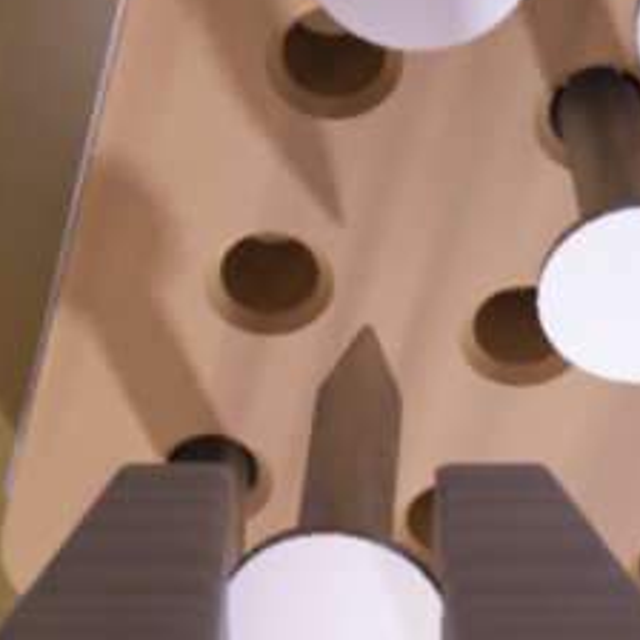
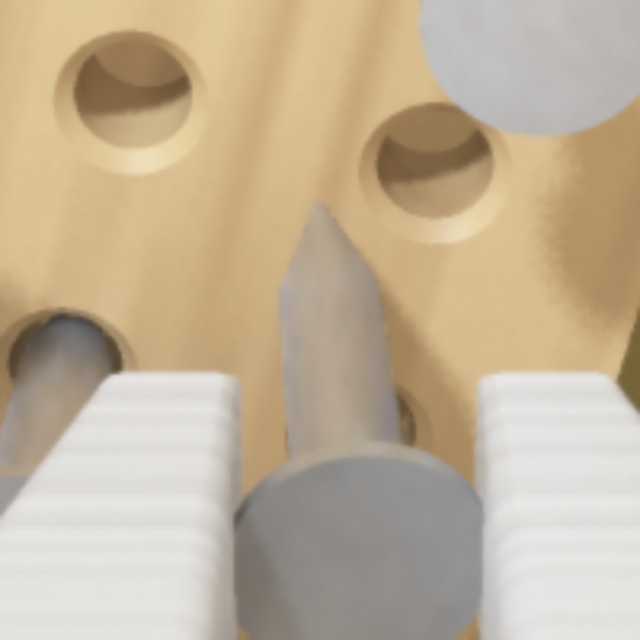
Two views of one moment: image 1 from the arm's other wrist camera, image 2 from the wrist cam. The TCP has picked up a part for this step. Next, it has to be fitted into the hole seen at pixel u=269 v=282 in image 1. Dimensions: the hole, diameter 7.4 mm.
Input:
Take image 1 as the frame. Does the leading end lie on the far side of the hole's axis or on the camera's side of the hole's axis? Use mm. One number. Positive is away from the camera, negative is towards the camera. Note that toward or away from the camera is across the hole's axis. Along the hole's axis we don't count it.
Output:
0.2
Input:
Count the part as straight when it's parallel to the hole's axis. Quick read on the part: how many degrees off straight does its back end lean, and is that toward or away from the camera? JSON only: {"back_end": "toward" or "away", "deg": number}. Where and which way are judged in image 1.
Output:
{"back_end": "toward", "deg": 5}
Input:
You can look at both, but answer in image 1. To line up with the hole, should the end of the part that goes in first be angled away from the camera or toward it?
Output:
toward
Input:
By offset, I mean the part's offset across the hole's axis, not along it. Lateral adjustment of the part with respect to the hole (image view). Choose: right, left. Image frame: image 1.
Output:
Left
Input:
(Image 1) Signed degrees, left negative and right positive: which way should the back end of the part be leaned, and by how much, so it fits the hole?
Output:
+5°
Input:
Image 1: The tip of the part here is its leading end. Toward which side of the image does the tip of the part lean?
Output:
Right
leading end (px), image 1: (367, 329)
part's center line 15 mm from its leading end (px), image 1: (352, 464)
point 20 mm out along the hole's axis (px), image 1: (258, 482)
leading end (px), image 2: (319, 207)
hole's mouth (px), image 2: (435, 173)
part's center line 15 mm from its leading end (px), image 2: (337, 369)
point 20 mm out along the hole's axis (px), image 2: (448, 354)
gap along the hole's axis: 4.8 mm
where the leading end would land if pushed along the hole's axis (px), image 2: (320, 169)
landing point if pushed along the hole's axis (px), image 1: (366, 286)
